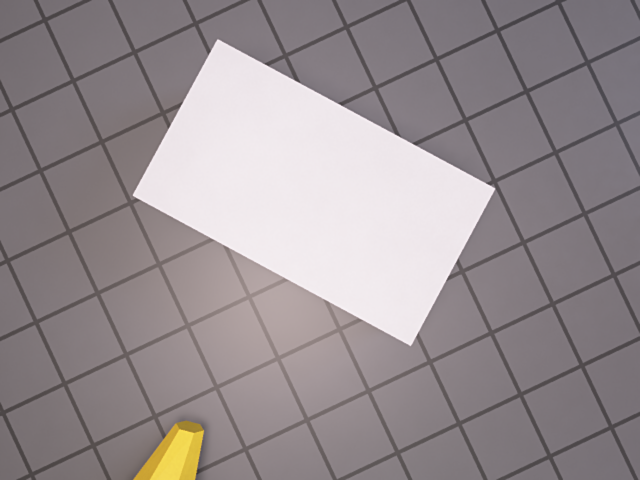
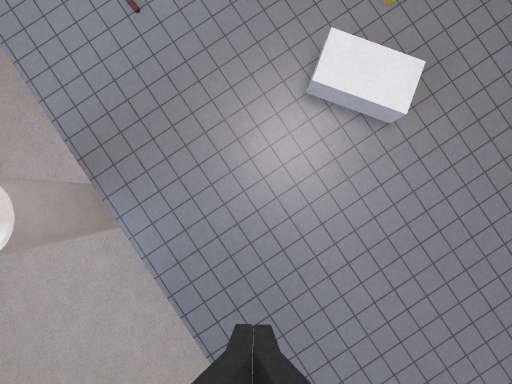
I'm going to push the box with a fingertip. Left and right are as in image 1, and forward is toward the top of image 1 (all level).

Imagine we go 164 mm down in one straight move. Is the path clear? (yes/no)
yes
